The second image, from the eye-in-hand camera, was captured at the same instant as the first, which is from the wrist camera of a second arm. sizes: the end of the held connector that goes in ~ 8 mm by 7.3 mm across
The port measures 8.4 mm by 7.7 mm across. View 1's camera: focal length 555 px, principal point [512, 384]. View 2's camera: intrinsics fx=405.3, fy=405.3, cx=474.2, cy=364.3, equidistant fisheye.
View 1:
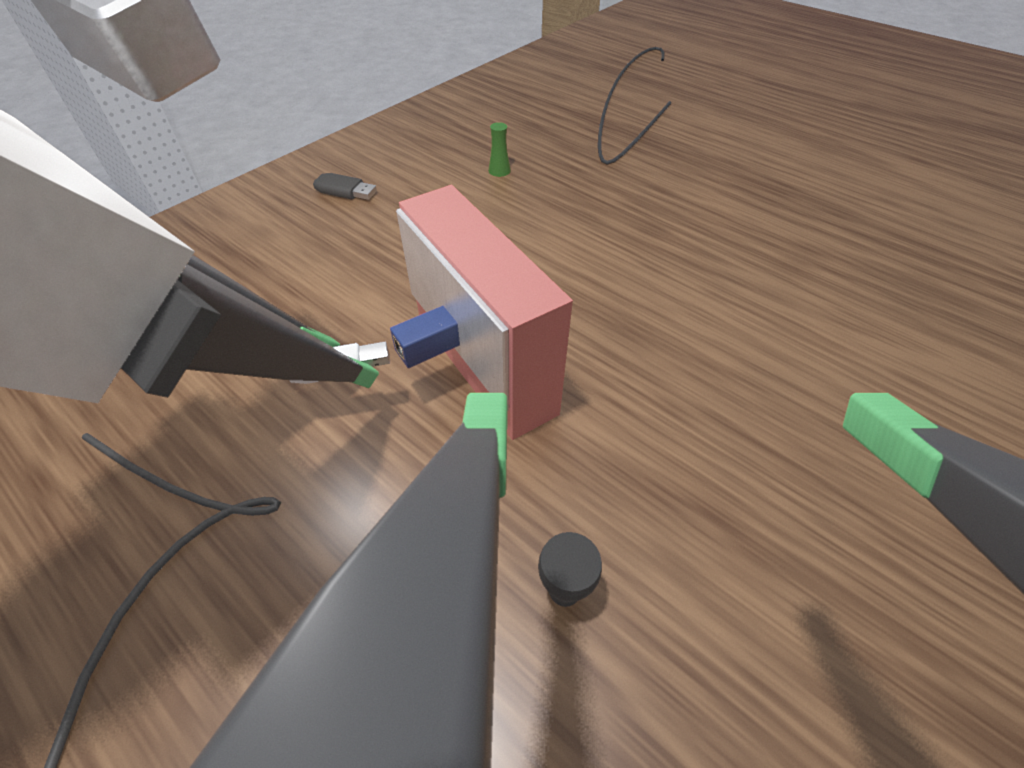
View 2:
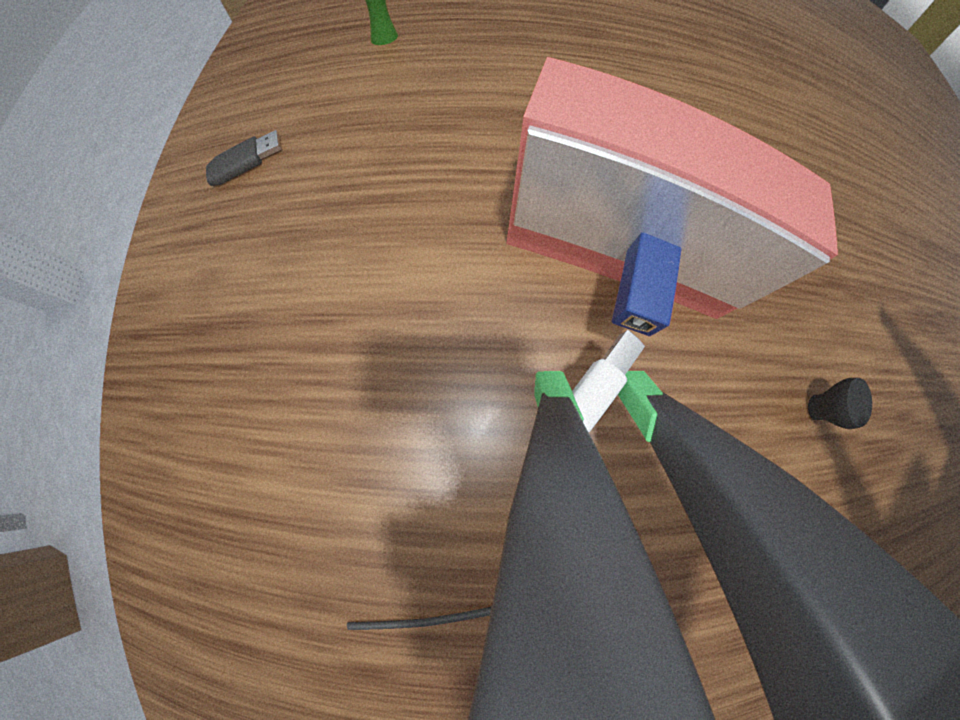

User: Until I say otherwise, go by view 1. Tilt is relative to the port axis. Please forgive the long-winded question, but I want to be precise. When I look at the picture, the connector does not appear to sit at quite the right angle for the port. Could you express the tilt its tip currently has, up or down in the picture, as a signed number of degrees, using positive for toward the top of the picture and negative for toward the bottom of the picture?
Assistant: -14°

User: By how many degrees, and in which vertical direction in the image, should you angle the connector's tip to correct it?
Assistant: 14° up

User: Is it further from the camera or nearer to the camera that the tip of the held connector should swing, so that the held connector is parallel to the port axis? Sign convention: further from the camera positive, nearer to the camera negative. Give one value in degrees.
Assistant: 17

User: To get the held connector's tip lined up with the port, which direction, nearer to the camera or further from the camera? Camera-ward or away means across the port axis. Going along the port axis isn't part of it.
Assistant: Nearer
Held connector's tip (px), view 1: [388, 353]
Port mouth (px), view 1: [398, 348]
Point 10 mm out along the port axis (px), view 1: [378, 357]
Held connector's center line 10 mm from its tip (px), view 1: [365, 357]
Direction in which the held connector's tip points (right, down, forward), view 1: [0.98, -0.18, 0.09]
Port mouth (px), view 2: [639, 324]
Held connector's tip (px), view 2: [632, 339]
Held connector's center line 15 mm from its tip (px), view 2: [604, 378]
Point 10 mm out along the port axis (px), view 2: [632, 355]
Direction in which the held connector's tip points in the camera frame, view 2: [0.63, -0.77, 0.07]
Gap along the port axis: 4.9 mm
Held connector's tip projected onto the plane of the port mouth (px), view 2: [636, 324]
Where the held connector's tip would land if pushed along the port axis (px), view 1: [398, 349]

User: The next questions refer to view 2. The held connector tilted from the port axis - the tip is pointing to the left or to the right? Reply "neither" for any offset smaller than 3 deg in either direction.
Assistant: Right

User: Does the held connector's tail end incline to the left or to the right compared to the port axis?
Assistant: Left
